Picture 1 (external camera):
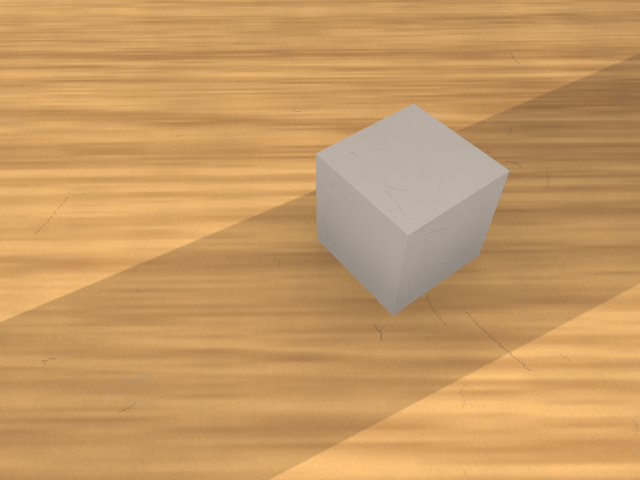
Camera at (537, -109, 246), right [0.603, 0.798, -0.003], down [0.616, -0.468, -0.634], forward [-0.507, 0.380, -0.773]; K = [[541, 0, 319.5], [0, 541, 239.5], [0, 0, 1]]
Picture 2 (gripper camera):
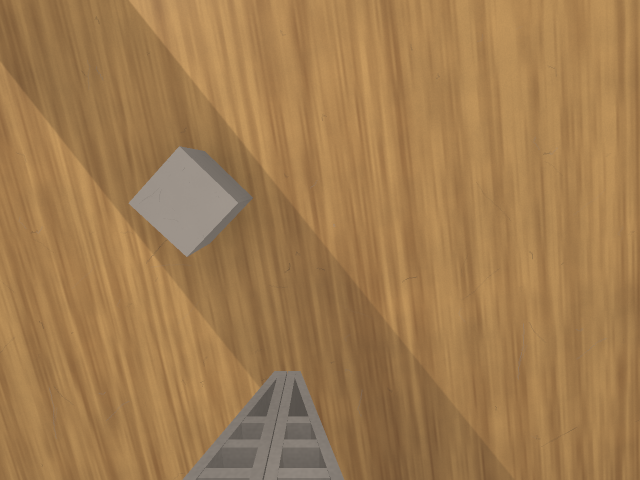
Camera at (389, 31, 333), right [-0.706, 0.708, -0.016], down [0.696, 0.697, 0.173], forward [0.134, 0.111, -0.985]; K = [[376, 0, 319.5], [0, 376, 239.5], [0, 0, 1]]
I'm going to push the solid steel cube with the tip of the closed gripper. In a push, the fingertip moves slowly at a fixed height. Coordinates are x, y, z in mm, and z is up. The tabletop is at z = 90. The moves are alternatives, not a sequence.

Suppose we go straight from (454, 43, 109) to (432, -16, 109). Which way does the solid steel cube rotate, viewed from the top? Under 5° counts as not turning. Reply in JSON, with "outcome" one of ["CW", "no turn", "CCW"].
{"outcome": "CCW"}

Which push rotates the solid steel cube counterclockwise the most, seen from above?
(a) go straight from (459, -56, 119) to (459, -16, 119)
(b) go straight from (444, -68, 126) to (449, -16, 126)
(a)

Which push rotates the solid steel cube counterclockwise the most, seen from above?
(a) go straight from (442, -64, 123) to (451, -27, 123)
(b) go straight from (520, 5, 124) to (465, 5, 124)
(b)
